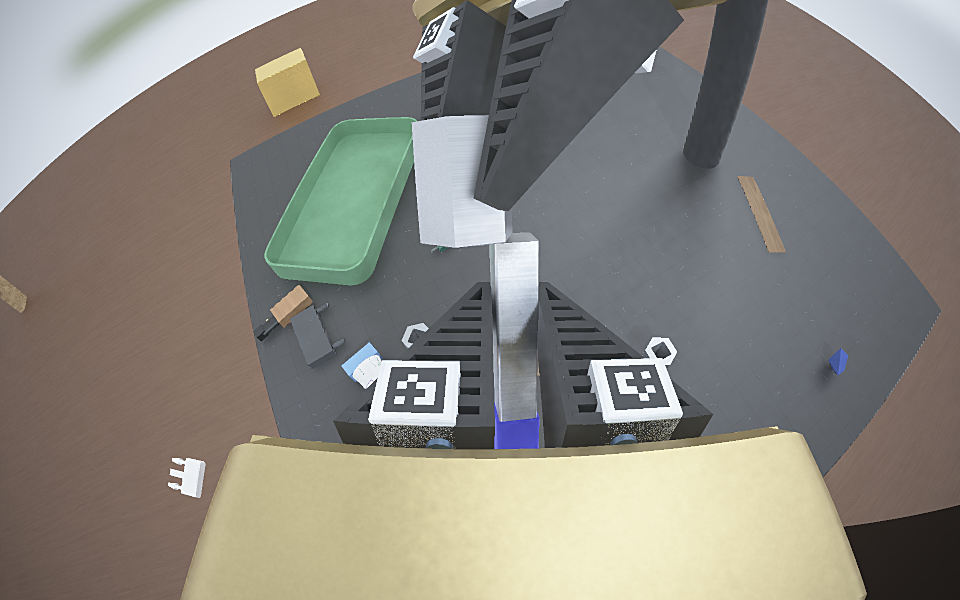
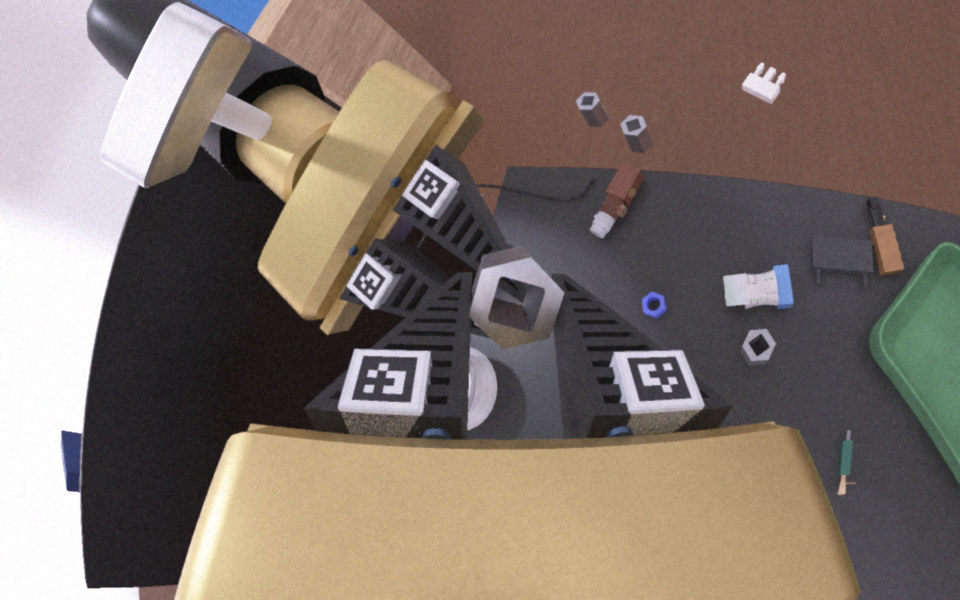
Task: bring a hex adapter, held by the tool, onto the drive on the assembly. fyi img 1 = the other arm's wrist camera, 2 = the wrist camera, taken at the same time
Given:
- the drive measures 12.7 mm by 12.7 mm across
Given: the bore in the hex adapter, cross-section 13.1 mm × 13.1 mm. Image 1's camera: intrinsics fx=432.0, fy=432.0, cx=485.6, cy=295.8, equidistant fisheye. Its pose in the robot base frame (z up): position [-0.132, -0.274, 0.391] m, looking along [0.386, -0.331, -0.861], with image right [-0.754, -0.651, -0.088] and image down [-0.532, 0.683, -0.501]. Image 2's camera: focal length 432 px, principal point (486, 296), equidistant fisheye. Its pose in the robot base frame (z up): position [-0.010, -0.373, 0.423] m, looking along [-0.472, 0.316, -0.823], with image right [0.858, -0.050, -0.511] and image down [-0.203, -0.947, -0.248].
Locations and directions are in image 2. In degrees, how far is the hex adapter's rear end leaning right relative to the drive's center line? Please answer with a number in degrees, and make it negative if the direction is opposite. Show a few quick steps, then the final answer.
Leading end at (509, 282)
30 mm back along its center line: (515, 302)
If it were straight, that would be at (512, 301)
The difference has a component of 3.3 px right
At about 3.57 px/mm, that's 3.3 / 3.57 = 0.9 mm
Its rear end leans asin(0.9 / 30) = 2° that way, so its leading end points left
=> 2

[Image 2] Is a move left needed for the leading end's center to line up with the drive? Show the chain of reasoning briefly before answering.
Leading end at (509, 282), drive at (497, 317)
Gap along the axis ≈ 1.1 mm
Pushed straight on, it lands at (509, 282)
Its miss has a component of 12.2 px right
Scale that way ≈ 2.83 px/mm
Offset = 12.2 / 2.83 = 4.3 mm
=> yes

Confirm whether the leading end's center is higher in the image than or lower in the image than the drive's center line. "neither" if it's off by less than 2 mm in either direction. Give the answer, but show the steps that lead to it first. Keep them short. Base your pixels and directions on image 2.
Leading end at (509, 282), drive at (497, 317)
Gap along the axis ≈ 1.1 mm
Pushed straight on, it lands at (509, 282)
Its miss has a component of 35.1 px up in the image
Scale that way ≈ 2.77 px/mm
Offset = 35.1 / 2.77 = 12.7 mm
=> higher

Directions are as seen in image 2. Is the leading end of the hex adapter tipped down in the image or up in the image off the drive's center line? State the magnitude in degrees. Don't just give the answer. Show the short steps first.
Leading end at (509, 282)
30 mm back along its center line: (515, 302)
If it were straight, that would be at (512, 301)
The difference has a component of 0.6 px down in the image
At about 3.49 px/mm, that's 0.6 / 3.49 = 0.2 mm
Its rear end leans asin(0.2 / 30) = 0° that way
=> 0°

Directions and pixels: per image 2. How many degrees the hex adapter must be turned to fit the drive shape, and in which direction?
12° clockwise
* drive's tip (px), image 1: (512, 237)
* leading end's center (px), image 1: (467, 238)
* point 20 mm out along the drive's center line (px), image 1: (511, 168)
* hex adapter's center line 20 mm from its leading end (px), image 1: (463, 167)
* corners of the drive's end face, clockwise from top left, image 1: (488, 234), (529, 232), (539, 241), (494, 243)
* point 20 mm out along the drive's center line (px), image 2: (497, 333)
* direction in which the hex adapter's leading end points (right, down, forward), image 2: [0.00, -0.21, 0.98]
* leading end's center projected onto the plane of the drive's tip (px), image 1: (468, 242)
